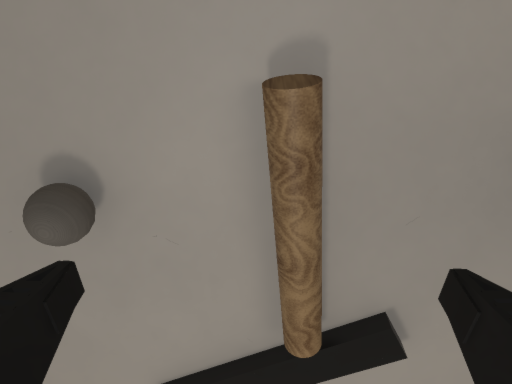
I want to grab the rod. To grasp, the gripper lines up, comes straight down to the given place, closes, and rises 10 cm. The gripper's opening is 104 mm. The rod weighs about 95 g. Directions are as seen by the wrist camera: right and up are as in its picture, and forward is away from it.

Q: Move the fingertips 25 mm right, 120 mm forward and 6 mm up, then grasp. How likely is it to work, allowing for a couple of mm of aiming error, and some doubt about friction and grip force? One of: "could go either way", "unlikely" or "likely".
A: could go either way
